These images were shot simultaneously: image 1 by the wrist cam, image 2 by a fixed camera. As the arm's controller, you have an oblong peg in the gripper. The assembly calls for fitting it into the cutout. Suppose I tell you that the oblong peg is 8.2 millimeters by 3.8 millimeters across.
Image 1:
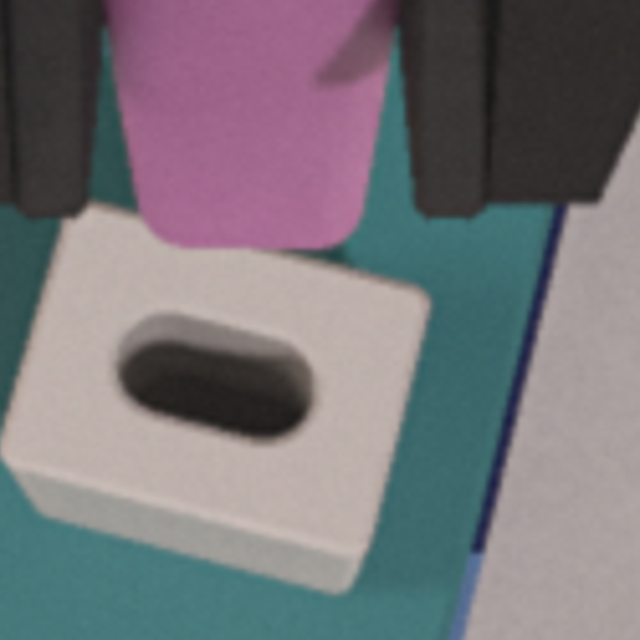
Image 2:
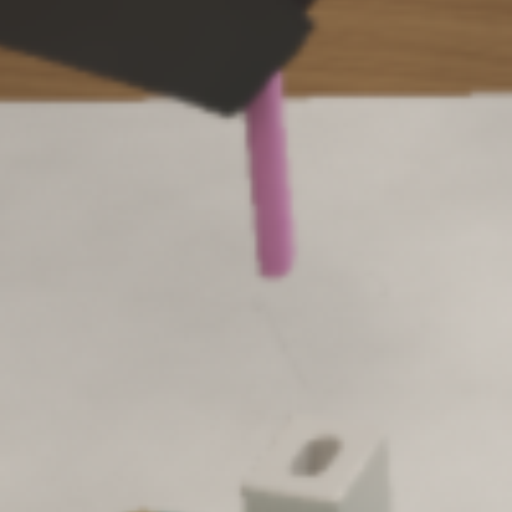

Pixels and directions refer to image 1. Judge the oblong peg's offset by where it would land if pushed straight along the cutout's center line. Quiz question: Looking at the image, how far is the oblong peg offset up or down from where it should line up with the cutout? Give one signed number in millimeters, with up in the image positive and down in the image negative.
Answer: +3 mm
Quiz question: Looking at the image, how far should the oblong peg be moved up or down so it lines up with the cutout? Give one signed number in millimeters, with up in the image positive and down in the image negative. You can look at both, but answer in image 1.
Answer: -3 mm
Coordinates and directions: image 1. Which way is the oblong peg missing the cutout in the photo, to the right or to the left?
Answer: It's missing it to the right.
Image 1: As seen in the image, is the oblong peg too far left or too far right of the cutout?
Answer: Too far right
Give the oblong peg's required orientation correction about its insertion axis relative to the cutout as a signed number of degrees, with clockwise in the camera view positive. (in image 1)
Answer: 15°
